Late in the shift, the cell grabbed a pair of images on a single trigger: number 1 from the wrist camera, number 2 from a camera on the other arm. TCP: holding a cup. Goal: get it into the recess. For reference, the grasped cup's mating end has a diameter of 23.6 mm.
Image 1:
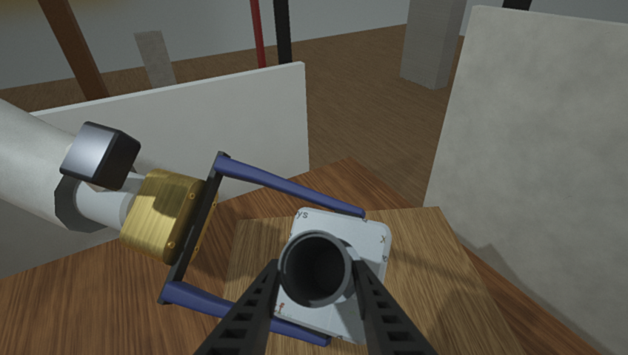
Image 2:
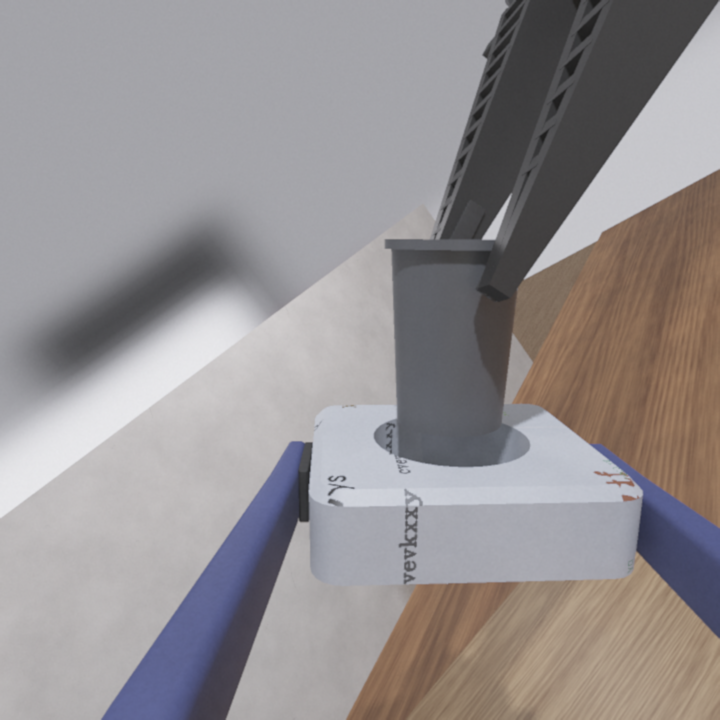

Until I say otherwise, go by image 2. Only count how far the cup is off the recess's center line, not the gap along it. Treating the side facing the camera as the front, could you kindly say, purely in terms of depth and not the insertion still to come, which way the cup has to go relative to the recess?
Toward the front
